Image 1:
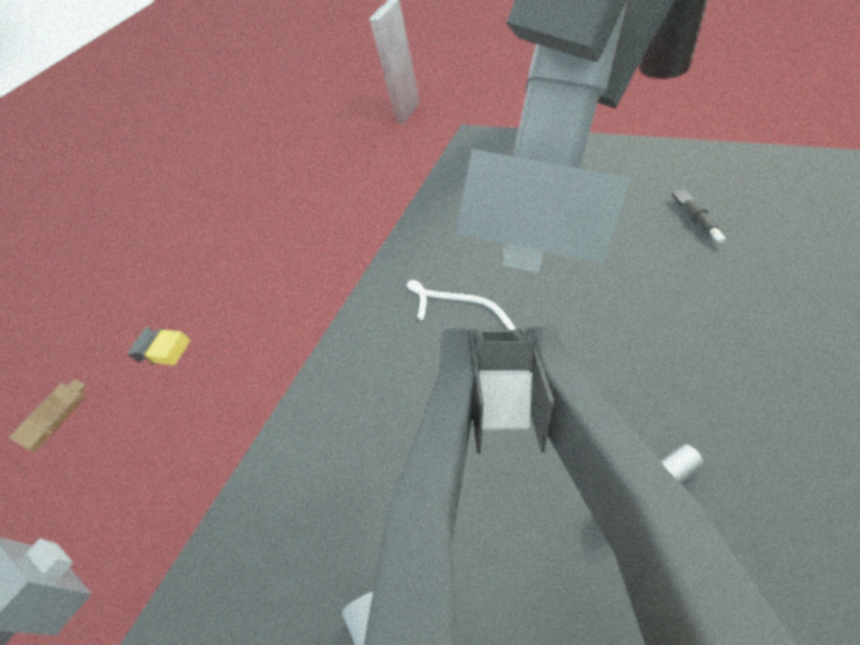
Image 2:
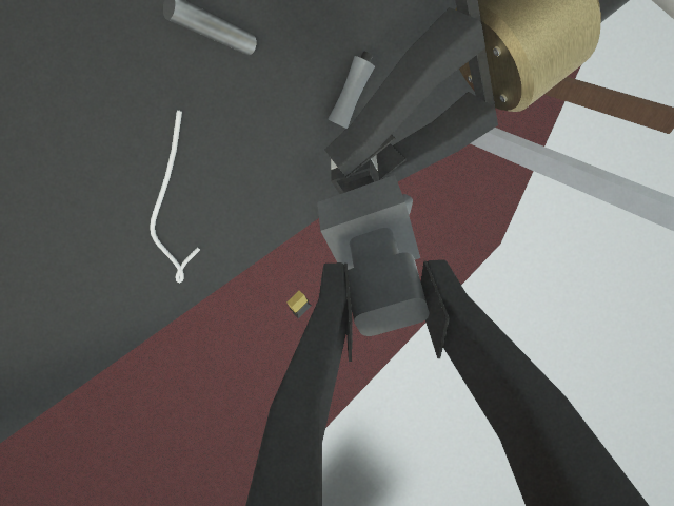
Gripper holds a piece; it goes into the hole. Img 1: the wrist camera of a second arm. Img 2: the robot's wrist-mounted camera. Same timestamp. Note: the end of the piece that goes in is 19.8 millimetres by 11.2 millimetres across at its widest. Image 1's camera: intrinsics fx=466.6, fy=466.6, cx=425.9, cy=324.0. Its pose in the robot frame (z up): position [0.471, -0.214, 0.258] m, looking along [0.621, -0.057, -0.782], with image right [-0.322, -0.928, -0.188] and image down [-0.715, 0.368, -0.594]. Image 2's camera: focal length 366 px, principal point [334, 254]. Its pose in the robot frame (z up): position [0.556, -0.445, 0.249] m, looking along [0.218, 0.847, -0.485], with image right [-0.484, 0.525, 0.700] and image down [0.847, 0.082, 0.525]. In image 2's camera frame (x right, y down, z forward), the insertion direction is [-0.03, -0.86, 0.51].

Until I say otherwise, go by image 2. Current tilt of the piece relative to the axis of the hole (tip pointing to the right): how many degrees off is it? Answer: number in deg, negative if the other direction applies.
-6
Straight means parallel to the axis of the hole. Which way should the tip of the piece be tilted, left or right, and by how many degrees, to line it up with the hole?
Right, 6 degrees
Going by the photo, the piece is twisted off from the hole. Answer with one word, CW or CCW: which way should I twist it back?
CCW
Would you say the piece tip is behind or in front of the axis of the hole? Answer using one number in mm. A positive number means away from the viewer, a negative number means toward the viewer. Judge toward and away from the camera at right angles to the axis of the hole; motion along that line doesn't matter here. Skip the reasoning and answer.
-7
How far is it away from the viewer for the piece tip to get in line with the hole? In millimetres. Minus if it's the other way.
+7
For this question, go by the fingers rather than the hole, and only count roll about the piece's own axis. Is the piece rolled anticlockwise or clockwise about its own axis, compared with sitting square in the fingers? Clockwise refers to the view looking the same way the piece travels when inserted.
Anticlockwise
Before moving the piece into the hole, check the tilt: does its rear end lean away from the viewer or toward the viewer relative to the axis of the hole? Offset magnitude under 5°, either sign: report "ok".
Toward
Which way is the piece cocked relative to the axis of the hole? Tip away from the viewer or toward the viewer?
Away
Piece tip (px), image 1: [519, 263]
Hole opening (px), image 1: [500, 334]
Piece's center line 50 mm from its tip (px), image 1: [560, 97]
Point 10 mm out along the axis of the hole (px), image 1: [501, 306]
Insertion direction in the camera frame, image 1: [0.01, 0.99, 0.17]
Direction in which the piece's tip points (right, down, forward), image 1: [-0.17, 0.93, 0.34]
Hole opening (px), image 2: [355, 183]
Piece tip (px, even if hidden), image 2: [363, 207]
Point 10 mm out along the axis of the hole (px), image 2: [356, 195]
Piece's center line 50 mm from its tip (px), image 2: [380, 271]
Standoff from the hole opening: 25 mm
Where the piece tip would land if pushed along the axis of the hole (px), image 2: [361, 175]
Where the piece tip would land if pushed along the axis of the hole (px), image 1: [517, 338]
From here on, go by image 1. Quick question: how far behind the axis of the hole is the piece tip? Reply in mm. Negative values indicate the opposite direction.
-5
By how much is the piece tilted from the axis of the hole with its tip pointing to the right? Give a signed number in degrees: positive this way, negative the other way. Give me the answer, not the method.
-12
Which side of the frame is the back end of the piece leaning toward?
Right
